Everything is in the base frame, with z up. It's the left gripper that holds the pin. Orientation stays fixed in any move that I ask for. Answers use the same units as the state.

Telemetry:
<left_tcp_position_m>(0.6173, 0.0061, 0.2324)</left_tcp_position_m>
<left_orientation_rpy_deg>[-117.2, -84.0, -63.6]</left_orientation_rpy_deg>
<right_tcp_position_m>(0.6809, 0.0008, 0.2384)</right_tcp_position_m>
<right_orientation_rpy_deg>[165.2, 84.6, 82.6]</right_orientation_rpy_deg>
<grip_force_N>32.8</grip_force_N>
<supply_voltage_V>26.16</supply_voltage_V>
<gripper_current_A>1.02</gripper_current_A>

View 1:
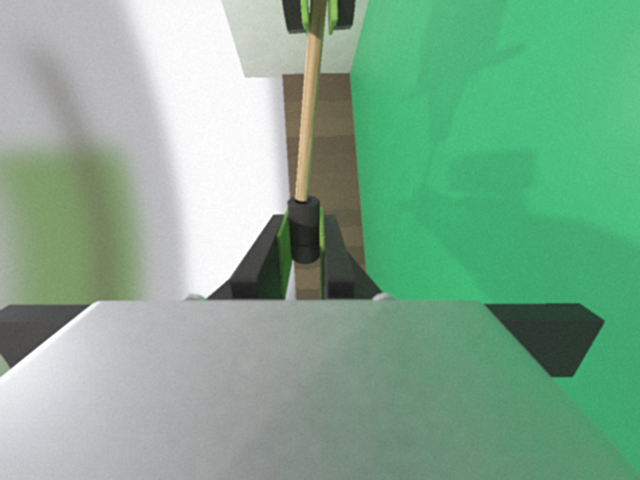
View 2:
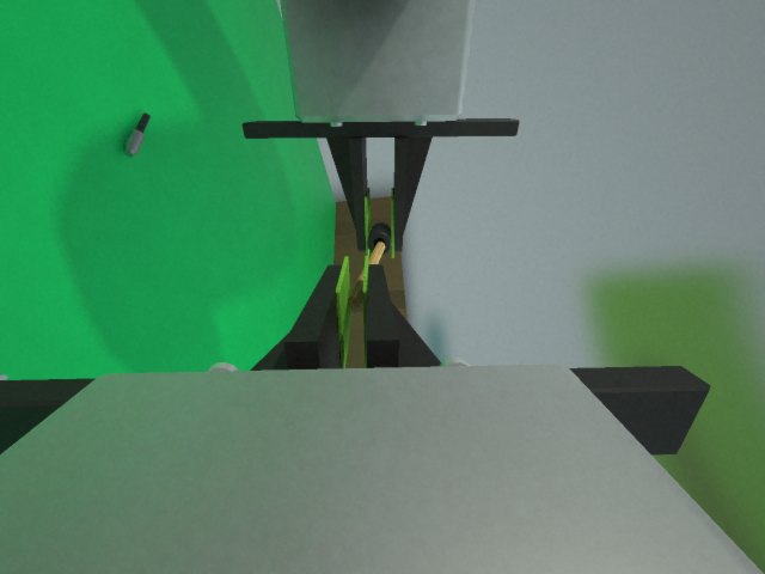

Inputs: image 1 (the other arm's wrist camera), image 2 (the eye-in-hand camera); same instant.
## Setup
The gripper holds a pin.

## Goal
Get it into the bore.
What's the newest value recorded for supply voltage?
26.16 V
